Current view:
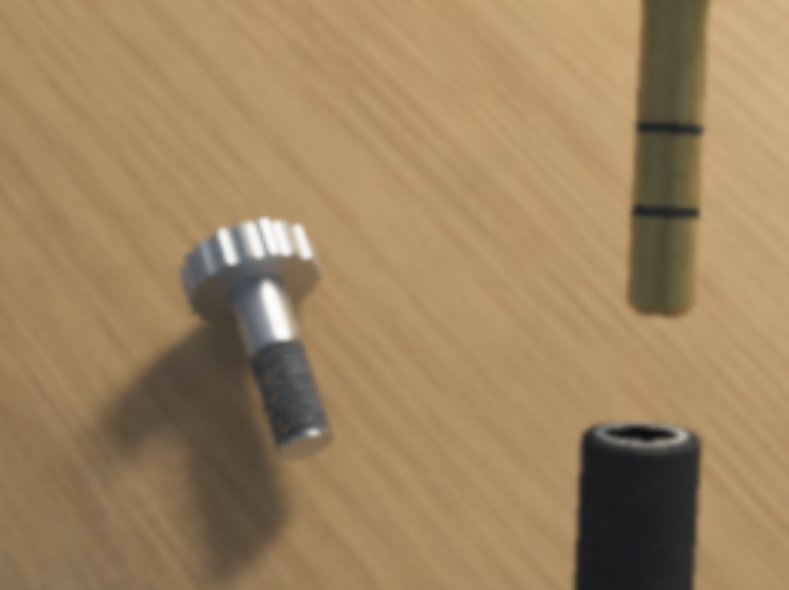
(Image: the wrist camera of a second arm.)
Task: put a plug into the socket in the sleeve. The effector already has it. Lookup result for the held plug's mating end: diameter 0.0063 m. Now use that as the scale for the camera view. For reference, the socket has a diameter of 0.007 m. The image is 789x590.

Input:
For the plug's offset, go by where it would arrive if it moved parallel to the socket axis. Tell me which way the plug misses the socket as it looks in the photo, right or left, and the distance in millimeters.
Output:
Right, 1 millimeter

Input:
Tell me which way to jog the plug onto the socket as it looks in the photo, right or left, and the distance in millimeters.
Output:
Left, 1 millimeter

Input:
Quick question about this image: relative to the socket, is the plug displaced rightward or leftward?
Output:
It's displaced rightward.
